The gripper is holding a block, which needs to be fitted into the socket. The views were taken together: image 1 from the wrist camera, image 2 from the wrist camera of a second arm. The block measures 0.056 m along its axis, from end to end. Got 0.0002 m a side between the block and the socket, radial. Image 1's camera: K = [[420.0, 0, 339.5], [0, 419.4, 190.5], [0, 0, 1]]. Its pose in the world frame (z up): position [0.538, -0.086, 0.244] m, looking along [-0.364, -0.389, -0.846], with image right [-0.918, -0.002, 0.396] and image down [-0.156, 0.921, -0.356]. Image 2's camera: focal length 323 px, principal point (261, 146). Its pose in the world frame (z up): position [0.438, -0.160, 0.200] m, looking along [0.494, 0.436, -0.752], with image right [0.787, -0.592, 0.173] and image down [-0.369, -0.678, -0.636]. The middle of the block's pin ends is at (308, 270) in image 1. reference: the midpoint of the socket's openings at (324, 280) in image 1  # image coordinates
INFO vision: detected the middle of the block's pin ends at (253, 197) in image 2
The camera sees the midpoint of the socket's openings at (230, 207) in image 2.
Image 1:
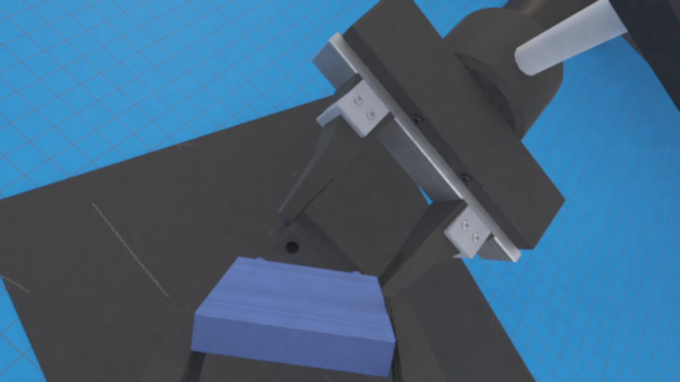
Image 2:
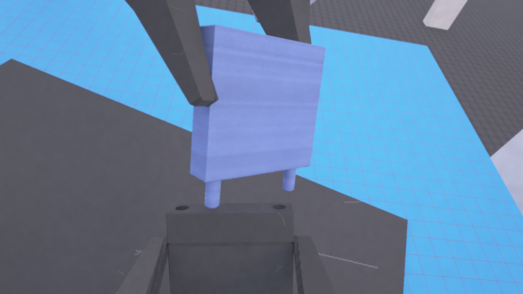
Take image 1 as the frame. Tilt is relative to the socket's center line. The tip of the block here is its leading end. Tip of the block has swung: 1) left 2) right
2
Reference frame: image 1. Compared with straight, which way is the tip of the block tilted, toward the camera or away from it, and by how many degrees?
Away from the camera, 6°
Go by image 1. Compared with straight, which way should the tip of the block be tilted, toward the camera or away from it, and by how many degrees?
Toward the camera, 6°
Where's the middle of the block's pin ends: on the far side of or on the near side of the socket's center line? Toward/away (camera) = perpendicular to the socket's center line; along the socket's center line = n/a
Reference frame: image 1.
Near side
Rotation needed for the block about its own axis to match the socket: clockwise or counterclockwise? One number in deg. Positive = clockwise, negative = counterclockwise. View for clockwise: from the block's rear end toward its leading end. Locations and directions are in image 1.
40
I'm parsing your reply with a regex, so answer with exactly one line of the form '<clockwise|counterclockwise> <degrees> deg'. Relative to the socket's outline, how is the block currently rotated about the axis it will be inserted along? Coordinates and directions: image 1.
counterclockwise 40 deg
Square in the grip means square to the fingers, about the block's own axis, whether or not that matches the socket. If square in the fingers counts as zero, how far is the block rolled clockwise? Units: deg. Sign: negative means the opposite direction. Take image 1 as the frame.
9
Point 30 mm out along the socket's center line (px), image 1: (324, 323)
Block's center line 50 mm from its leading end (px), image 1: (295, 334)
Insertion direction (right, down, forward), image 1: [-0.04, -0.24, 0.97]
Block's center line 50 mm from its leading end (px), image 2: (267, 56)
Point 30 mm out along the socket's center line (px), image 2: (228, 125)
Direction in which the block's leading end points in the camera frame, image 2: [-0.10, 0.97, 0.21]
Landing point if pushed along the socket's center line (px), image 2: (253, 206)
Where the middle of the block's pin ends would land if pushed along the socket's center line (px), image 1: (308, 266)
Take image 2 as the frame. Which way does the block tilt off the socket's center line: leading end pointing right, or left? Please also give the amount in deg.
Left, 6°
